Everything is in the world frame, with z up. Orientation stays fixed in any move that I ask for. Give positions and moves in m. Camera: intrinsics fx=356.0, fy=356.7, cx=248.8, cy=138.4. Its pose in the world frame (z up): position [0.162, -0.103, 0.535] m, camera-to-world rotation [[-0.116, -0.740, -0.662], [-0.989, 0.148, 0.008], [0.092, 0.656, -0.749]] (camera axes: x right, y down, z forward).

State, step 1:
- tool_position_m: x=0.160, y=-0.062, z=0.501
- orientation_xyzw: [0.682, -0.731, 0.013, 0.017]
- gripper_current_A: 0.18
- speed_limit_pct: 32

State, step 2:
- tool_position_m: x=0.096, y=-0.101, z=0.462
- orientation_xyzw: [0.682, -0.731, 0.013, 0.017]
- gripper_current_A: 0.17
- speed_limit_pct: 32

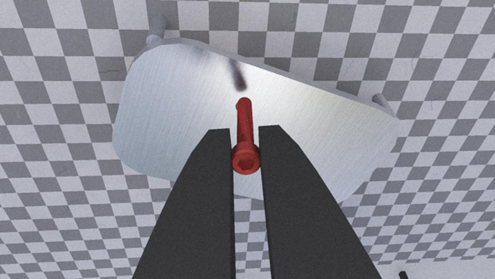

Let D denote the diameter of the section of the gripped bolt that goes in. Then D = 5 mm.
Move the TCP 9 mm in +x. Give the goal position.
x=0.105, y=-0.101, z=0.462
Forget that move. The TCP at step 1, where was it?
x=0.160, y=-0.062, z=0.501
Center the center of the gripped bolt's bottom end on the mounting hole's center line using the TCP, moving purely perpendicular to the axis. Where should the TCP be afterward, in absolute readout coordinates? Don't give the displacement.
x=0.091, y=-0.101, z=0.462
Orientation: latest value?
[0.682, -0.731, 0.013, 0.017]
